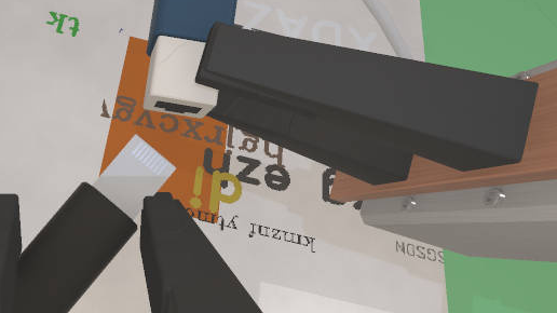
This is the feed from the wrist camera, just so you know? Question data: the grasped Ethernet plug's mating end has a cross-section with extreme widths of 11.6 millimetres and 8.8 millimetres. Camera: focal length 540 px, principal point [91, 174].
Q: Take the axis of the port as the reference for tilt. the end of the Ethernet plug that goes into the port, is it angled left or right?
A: right

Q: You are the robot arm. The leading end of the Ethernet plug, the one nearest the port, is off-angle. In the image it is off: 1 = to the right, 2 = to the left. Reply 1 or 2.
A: 1

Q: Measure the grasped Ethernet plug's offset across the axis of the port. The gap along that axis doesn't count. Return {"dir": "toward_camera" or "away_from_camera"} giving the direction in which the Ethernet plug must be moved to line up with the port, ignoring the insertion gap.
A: {"dir": "away_from_camera"}

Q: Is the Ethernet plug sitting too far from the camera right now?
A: No

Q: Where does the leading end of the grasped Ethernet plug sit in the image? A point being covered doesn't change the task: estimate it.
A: [154, 152]

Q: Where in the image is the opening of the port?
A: [177, 107]

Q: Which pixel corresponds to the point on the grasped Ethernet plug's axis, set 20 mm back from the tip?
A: [96, 221]

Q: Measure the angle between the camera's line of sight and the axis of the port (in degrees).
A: 75.6 deg

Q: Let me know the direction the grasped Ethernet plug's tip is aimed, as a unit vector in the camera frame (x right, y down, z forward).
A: [0.65, -0.76, 0.07]

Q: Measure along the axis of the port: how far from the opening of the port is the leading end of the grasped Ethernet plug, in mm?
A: 17.5 mm

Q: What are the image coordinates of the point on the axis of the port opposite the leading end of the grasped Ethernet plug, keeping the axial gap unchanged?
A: [168, 170]

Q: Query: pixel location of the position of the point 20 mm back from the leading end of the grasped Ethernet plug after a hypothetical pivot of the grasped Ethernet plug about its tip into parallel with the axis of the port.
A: [140, 241]

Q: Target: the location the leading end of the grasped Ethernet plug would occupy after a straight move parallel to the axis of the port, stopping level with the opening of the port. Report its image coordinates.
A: [166, 77]
